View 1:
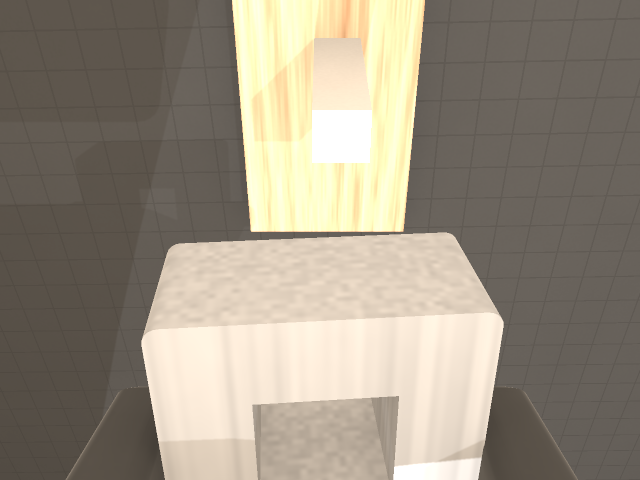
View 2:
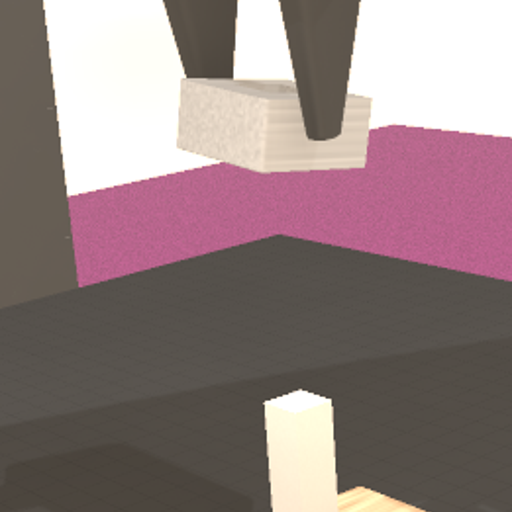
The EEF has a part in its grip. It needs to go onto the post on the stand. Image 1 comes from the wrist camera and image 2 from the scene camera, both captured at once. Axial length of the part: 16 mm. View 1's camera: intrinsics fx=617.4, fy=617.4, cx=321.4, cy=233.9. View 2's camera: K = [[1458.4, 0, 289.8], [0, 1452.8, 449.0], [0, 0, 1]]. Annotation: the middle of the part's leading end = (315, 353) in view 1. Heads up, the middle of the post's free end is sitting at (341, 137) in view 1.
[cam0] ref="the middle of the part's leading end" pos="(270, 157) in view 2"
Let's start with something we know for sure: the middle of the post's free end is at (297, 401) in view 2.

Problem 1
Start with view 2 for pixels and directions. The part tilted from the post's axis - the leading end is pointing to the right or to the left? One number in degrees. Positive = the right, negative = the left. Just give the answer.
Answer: -9
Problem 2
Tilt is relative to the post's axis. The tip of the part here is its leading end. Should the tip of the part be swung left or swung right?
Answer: It should be swung right.
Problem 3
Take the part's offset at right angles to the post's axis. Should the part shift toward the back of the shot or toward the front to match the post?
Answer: Toward the front
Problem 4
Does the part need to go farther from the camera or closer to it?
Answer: Closer to the camera, by 4 mm.
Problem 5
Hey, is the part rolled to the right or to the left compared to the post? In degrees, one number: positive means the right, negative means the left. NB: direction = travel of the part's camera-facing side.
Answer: 0
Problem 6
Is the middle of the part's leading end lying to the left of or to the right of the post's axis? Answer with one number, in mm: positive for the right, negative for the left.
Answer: -3
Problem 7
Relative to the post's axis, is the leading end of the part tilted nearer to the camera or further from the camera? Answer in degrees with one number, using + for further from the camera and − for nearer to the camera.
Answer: -1
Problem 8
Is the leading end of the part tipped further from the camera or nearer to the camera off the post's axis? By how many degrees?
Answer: nearer, 1°
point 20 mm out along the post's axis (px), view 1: (344, 190)
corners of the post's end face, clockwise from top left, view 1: (312, 110), (372, 110), (369, 163), (312, 163)
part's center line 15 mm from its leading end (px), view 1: (325, 449)
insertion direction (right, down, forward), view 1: [0.00, -0.58, 0.81]
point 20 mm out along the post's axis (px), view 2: (292, 322)
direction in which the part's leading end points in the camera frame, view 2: [-0.09, 0.93, 0.34]
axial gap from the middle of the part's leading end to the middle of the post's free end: 58 mm
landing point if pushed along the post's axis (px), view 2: (287, 396)
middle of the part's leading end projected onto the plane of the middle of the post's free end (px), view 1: (317, 135)
